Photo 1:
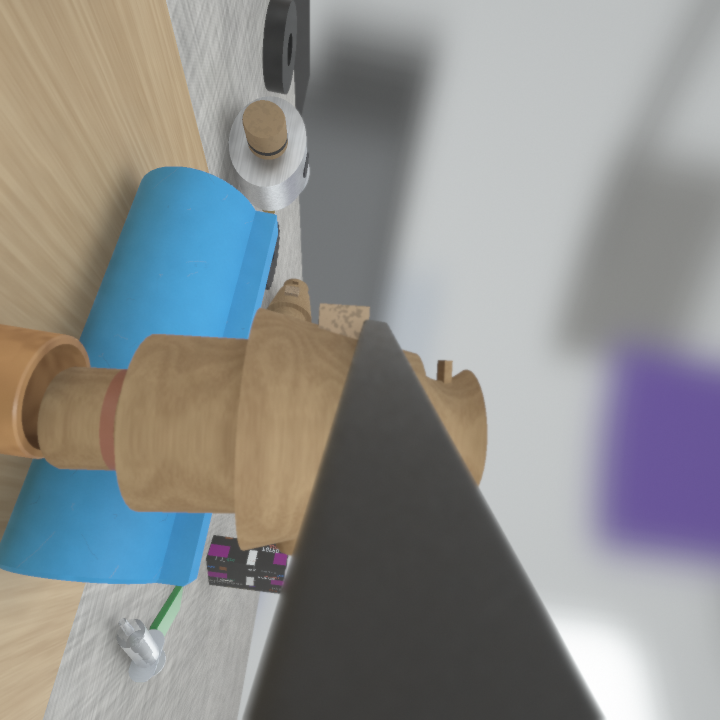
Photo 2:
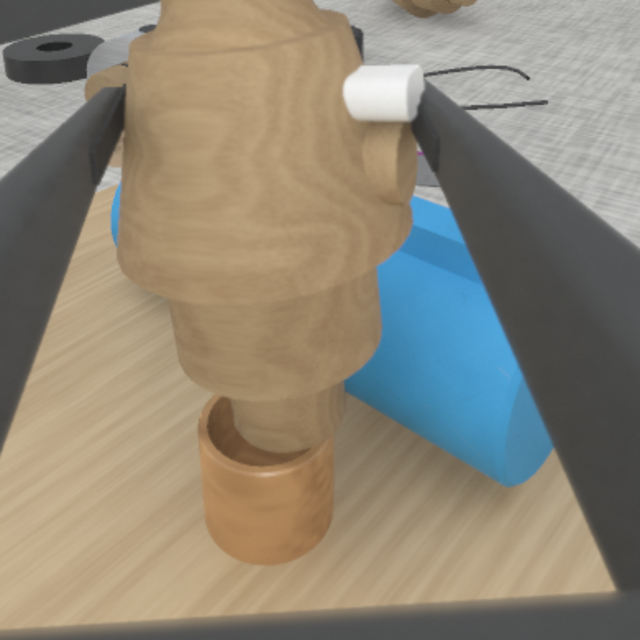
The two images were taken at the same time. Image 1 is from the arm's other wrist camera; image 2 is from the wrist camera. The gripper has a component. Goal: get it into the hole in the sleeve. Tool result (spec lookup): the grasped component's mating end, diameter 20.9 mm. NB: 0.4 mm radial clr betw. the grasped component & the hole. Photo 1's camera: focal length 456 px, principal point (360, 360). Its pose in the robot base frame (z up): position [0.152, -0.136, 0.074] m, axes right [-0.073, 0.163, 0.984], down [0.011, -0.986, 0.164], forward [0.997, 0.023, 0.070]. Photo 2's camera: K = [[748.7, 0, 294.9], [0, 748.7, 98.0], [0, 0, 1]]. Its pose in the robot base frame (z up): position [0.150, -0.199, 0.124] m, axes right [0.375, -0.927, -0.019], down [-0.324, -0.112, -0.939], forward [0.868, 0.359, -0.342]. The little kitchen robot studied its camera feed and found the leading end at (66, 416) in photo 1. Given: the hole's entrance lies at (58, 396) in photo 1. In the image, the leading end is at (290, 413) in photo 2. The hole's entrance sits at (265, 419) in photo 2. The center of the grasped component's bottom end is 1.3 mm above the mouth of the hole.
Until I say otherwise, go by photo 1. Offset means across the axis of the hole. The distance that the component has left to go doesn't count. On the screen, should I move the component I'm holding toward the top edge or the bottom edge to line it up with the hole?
top
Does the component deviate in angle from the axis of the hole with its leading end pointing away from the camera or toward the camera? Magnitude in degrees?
0 degrees
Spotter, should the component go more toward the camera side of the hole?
Yes
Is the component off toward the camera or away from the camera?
away from the camera
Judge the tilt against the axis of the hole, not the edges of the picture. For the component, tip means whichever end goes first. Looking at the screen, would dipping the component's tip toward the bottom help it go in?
No
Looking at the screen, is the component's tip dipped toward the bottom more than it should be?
Yes
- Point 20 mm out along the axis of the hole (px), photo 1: (158, 411)
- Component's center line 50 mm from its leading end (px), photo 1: (309, 426)
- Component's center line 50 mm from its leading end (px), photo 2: (256, 160)
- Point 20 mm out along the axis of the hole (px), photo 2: (262, 329)
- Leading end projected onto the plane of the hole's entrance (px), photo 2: (290, 418)
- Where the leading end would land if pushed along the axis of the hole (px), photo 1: (60, 416)
